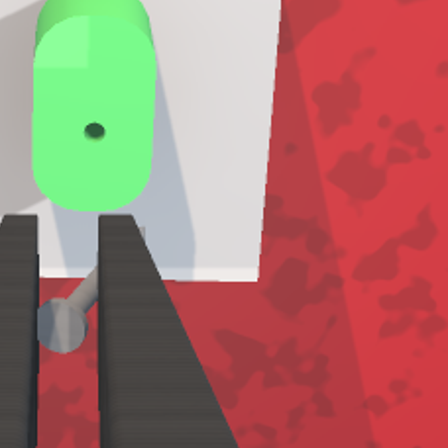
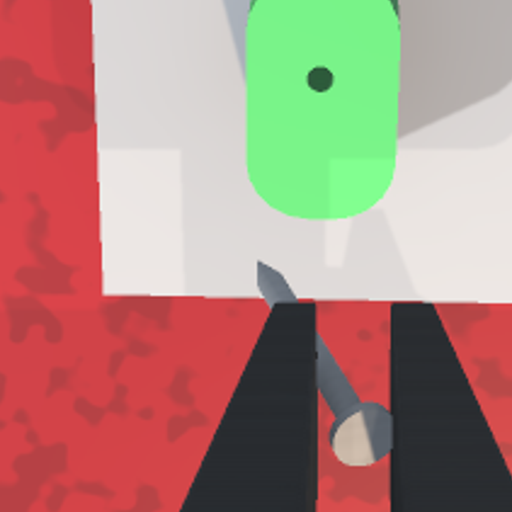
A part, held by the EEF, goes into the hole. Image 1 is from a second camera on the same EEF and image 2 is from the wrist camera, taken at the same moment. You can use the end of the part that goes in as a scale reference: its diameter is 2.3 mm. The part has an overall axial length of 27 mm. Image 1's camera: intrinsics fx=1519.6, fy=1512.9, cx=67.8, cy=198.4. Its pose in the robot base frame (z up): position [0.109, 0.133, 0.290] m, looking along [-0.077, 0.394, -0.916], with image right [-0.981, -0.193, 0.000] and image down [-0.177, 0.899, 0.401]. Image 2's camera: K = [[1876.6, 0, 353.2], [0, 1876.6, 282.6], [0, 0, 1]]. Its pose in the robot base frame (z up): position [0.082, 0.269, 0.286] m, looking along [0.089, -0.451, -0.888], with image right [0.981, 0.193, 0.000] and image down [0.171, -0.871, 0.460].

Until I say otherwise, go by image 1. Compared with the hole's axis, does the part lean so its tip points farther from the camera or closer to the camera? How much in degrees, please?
farther, 5°

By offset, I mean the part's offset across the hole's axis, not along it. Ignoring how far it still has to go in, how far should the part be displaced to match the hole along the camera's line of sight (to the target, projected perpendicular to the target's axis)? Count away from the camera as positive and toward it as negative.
+2.4 mm

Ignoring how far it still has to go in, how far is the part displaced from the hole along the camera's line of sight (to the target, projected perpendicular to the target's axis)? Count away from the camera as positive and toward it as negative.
-2.4 mm

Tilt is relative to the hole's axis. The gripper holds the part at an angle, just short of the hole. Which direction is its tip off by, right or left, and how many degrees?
Right, 19 degrees

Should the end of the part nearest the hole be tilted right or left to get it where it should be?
left
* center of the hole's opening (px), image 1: [94, 132]
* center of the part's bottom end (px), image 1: [144, 227]
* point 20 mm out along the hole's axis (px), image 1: [97, 194]
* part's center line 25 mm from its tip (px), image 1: [65, 320]
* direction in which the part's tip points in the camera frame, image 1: [0.33, -0.32, 0.89]
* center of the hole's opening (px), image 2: [320, 79]
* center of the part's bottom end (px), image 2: [258, 262]
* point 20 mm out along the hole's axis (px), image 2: [316, 159]
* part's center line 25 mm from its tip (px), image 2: [357, 424]
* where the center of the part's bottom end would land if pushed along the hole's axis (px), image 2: [274, 105]
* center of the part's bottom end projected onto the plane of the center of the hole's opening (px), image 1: [131, 111]
